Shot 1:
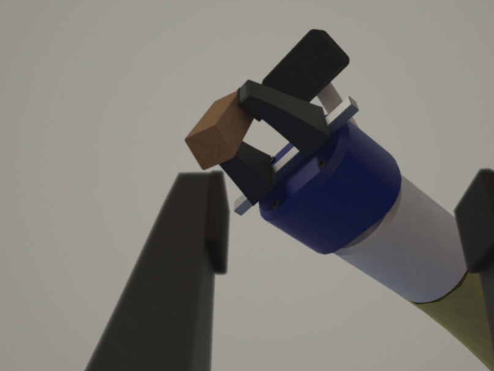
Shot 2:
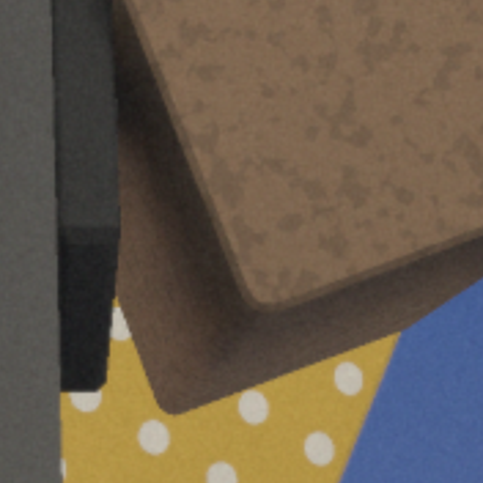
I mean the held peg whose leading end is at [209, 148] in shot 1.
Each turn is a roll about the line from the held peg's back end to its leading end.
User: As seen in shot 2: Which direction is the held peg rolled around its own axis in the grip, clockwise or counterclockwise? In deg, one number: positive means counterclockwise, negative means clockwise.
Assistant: 20
